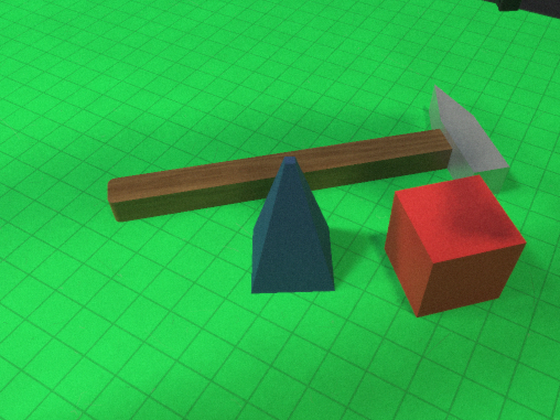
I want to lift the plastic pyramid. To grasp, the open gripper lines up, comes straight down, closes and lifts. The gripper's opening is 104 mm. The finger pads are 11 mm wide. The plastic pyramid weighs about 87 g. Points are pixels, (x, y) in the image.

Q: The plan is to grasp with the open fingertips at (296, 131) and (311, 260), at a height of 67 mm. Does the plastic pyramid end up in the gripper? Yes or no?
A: Yes
